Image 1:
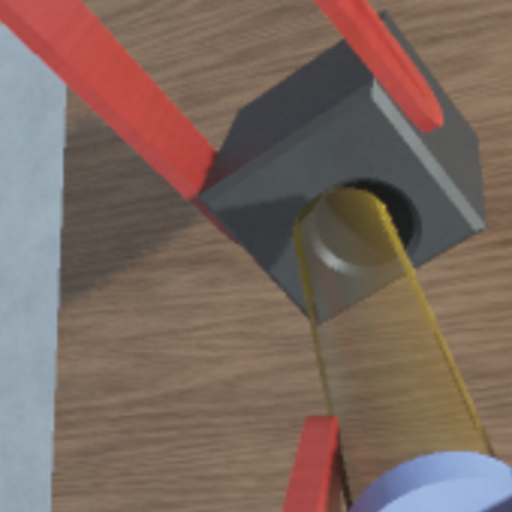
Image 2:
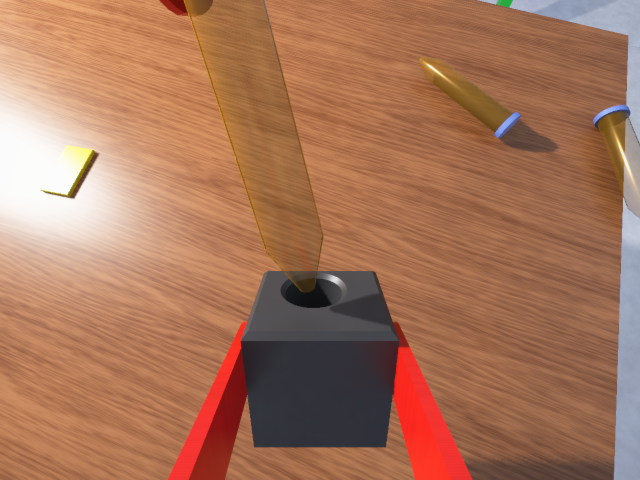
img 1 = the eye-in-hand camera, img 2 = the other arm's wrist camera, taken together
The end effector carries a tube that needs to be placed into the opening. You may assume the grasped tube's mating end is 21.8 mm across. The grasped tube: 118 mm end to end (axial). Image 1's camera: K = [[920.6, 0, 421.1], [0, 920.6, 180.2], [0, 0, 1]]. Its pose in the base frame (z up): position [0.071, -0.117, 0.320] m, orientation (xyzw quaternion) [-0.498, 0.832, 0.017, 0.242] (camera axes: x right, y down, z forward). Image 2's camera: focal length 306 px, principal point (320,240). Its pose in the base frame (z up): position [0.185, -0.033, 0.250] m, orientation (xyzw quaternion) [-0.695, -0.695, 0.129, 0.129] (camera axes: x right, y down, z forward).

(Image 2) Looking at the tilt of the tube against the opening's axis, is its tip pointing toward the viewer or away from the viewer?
Toward
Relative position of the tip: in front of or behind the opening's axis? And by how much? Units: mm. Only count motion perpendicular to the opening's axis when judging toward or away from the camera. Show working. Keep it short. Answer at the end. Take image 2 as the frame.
Image 2: tip at (307,288), opening at (313,288)
Image 1: tip at (332,199), opening at (364,228)
Let g be the gap along the axis, d the offset away from image 2's camera, and s the offset to the right in image 2
s ≈ -2.4 mm
In image 2 it looks -0.1 mm out along the axis: 0.85 g + 0.53 d + 0.01 s = -0.1
In image 1 it looks -8.6 mm across the axis (right is positive): 0.71 d - 0.71 s = -8.6
Solving: g = 9.0 mm, d = -14.5 mm
Answer: In front, 14.5 mm
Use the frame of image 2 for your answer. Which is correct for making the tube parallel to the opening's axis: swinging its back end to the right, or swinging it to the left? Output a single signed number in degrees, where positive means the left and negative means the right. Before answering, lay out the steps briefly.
Tip at (307,288)
50 mm back along its center line: (270,158)
If it were straight, that would be at (305,154)
The difference has a component of 35.9 px to the left
At about 3.08 px/mm, that's 35.9 / 3.08 = 11.7 mm
Its back end leans asin(11.7 / 50) = 14° that way, so its tip points to the right
Answer: -14
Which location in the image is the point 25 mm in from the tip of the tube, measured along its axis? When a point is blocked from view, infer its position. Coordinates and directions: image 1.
(346,244)
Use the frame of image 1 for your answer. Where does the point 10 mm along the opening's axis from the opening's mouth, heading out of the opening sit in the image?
(362,249)
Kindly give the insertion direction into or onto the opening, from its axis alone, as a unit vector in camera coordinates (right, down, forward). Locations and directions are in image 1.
[0.01, -0.46, 0.89]
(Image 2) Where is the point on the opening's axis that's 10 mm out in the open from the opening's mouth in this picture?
(313,268)
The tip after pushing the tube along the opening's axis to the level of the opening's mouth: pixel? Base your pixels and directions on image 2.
(308,308)
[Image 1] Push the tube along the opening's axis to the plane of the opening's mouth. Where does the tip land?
(335,182)
